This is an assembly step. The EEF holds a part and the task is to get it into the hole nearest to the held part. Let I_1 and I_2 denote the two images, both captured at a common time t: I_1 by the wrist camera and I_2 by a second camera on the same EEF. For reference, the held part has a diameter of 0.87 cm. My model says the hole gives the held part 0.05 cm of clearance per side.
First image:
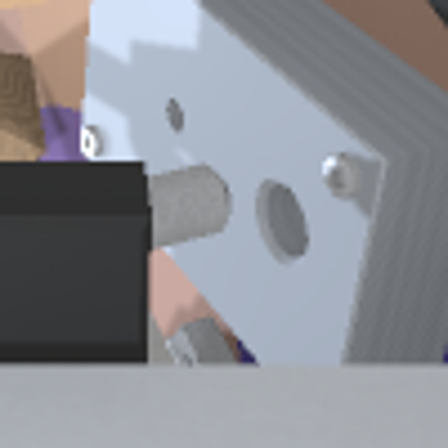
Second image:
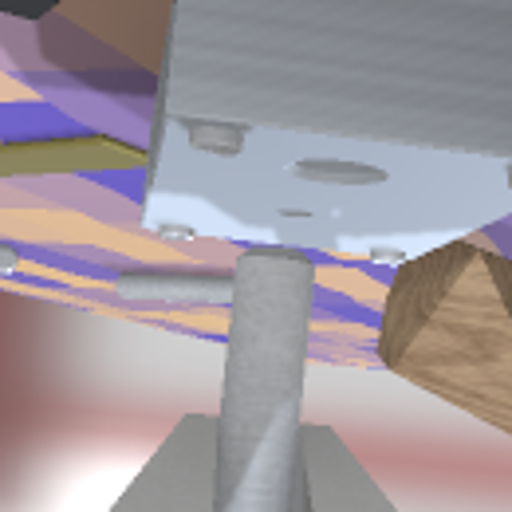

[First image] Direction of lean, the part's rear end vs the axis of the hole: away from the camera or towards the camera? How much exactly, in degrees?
0.3 degrees towards
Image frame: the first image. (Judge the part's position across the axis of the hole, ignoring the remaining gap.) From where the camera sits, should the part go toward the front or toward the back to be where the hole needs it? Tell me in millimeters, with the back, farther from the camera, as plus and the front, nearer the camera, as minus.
+2 mm
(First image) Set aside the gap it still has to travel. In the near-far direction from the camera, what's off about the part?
It's too near the camera.
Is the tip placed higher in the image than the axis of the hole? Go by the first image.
yes
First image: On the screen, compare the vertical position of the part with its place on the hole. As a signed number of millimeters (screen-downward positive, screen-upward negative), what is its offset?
-5 mm
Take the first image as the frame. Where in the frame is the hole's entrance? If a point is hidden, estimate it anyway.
(281,222)
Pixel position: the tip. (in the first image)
(218,196)
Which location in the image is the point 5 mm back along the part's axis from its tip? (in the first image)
(183,204)
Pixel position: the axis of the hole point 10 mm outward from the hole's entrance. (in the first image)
(214,240)
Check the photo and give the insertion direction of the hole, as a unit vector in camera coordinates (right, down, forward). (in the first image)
[0.91, -0.16, 0.39]
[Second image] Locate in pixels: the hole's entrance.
(336,172)
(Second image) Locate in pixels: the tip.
(277,250)
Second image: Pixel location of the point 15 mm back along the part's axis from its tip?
(262,386)
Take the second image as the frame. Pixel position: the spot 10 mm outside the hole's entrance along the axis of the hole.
(328,262)
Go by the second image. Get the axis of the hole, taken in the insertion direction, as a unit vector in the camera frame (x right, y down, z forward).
[0.10, -0.99, 0.09]
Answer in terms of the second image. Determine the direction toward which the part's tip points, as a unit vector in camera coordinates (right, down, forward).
[0.11, -0.99, 0.09]
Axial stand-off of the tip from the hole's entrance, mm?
9 mm
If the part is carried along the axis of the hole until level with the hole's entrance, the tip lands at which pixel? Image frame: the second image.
(285,169)
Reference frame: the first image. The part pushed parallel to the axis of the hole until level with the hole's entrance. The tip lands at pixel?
(279,180)
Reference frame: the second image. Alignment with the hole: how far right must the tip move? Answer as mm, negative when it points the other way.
6
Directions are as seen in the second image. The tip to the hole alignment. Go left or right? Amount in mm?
6 mm right
